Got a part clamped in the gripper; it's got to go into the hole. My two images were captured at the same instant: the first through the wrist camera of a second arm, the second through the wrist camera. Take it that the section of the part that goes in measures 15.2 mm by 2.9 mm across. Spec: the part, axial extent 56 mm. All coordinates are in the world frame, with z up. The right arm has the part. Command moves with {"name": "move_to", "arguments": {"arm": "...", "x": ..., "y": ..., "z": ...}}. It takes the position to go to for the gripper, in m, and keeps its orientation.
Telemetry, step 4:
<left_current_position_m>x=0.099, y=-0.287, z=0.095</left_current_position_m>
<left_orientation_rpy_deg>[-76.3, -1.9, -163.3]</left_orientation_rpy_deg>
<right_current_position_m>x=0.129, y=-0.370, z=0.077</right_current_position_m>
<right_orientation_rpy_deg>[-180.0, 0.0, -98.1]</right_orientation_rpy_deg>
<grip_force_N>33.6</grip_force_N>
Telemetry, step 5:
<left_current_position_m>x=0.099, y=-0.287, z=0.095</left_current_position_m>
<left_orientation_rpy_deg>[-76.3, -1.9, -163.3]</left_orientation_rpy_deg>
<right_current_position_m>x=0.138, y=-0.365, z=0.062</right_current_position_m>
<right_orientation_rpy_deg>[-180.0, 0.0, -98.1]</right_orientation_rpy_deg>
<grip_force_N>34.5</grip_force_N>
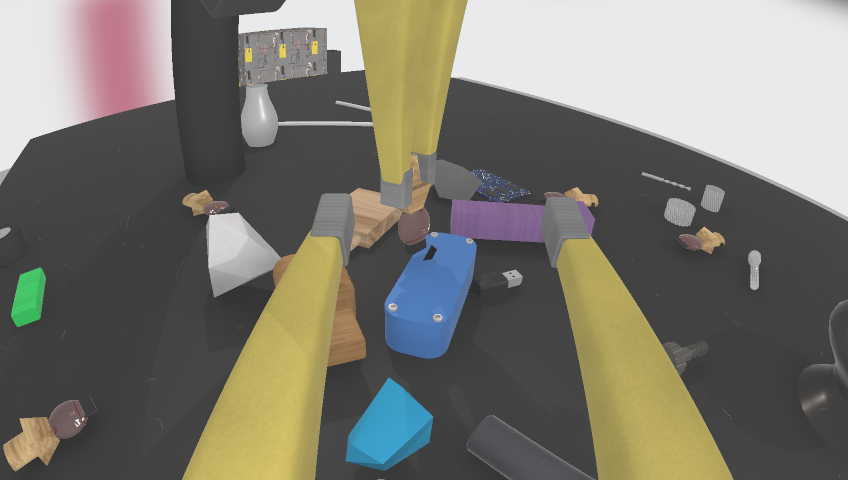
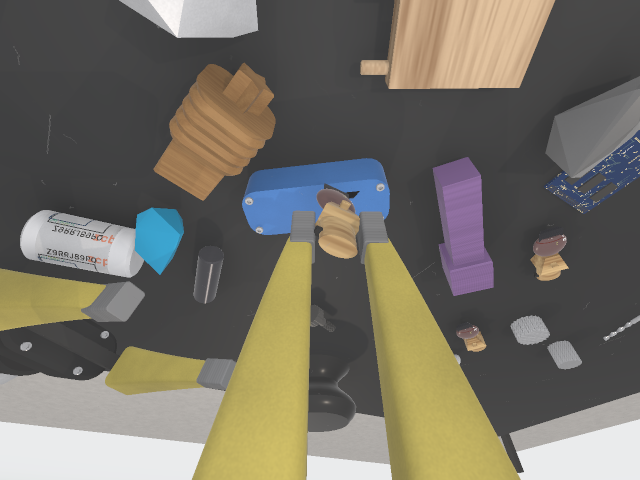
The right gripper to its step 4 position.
{"name": "move_to", "arguments": {"arm": "right", "x": 0.129, "y": -0.370, "z": 0.077}}
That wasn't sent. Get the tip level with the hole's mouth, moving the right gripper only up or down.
{"name": "move_to", "arguments": {"arm": "right", "x": 0.138, "y": -0.365, "z": 0.059}}
